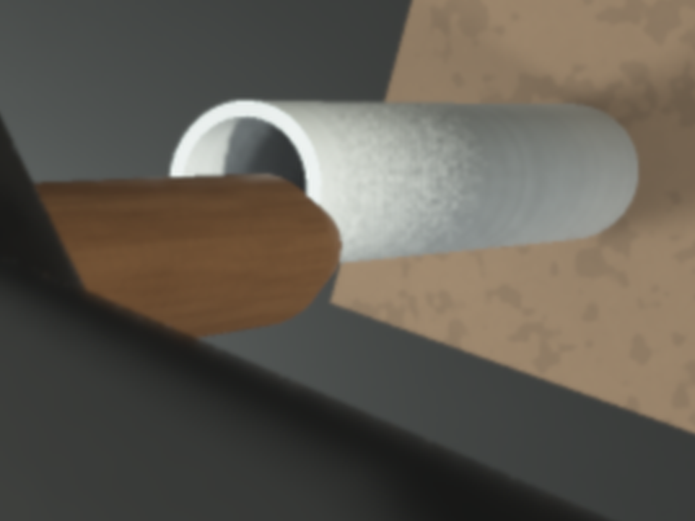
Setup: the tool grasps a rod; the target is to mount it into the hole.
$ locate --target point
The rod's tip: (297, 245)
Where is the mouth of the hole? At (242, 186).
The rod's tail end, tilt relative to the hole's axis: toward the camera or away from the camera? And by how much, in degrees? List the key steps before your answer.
Tip at (297, 245)
30 mm back along its center line: (101, 266)
If it were straight, that would be at (70, 265)
The difference has a component of 29.6 px toward the camera
At about 11.61 px/mm, that's 29.6 / 11.61 = 2.5 mm
Its tail end leans asin(2.5 / 30) = 5° that way, so its tip points away from the camera
So: toward, 5°

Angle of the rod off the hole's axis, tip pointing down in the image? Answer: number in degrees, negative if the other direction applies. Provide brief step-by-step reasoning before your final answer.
Tip at (297, 245)
30 mm back along its center line: (101, 266)
If it were straight, that would be at (70, 265)
The difference has a component of 2.6 px down in the image
At about 14.17 px/mm, that's 2.6 / 14.17 = 0.2 mm
Its tail end leans asin(0.2 / 30) = 0° that way
So: 0

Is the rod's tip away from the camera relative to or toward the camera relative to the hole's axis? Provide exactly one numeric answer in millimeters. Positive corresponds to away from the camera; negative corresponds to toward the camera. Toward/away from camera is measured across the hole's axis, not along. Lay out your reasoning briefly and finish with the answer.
Tip at (297, 245), hole at (242, 186)
Gap along the axis ≈ 15.1 mm
Pushed straight in, it lands at (390, 237)
Its miss has a component of 145.0 px toward the camera
Scale that way ≈ 10.16 px/mm
Offset = 145.0 / 10.16 = 14.3 mm
So: -14.3
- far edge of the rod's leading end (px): (255, 247)
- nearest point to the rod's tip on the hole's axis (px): (146, 191)
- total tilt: 5°
